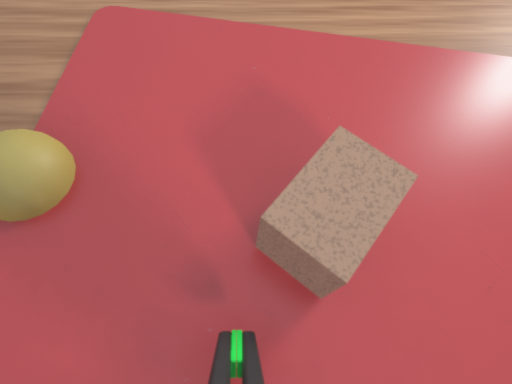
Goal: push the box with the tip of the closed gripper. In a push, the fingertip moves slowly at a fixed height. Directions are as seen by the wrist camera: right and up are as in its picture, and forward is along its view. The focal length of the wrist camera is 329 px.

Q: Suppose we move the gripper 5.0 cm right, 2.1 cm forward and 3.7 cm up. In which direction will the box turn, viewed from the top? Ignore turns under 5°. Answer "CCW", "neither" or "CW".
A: CCW
